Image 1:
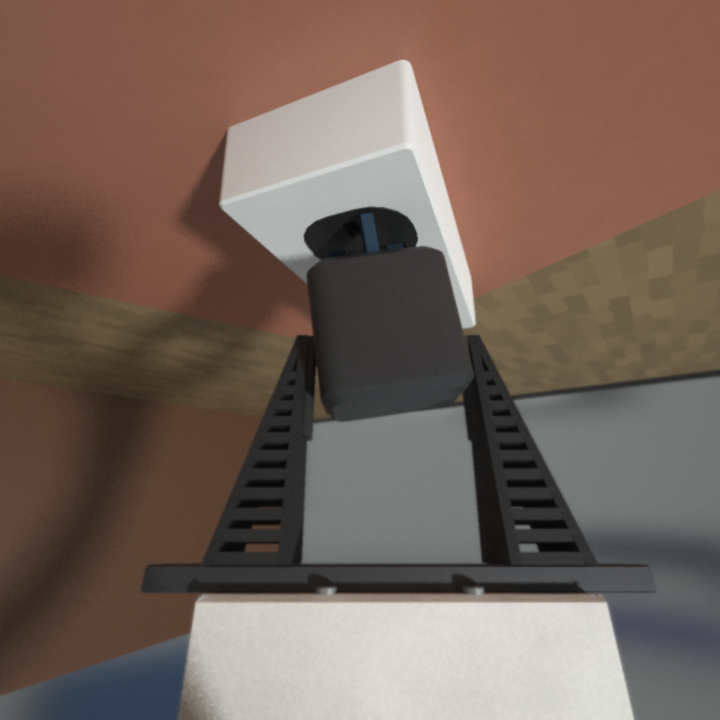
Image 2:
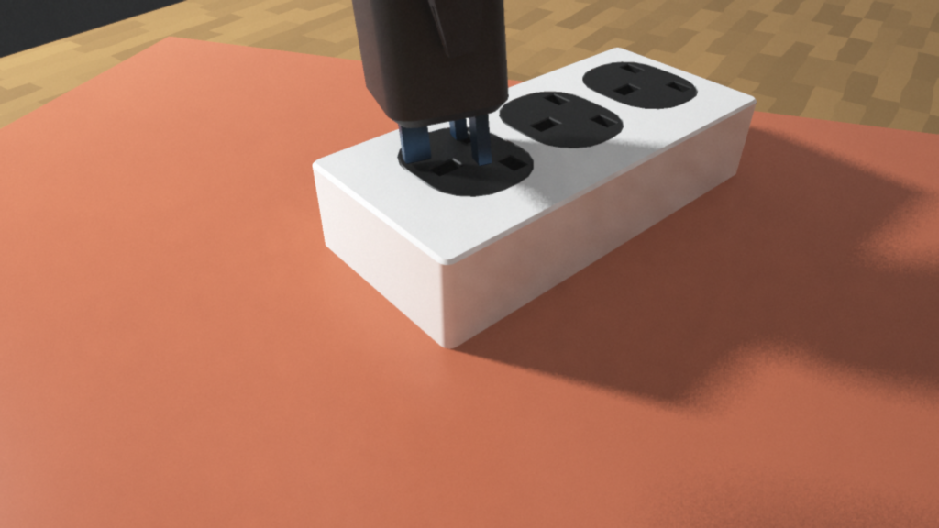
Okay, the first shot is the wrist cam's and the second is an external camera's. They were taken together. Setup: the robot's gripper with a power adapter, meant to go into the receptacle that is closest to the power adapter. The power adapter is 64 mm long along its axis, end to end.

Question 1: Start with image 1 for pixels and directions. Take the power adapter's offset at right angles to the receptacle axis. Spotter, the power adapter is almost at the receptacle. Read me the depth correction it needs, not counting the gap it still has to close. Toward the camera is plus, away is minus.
-7.2 mm
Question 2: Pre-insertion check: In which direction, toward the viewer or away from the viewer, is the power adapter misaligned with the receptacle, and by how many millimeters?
Toward the viewer, 7.2 mm
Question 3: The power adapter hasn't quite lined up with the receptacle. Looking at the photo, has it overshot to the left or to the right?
It has overshot to the right.
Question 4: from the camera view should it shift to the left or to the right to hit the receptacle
to the left
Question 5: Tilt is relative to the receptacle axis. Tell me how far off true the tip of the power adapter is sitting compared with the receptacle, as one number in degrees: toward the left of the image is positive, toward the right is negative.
8°
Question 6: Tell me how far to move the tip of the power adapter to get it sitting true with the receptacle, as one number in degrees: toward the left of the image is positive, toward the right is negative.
-8°
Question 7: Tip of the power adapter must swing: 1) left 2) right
2
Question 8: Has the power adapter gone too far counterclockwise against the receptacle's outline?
No
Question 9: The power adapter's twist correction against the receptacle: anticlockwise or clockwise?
The twist correction is anticlockwise.
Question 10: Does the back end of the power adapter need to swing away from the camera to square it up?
Yes
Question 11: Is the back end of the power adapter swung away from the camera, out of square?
No
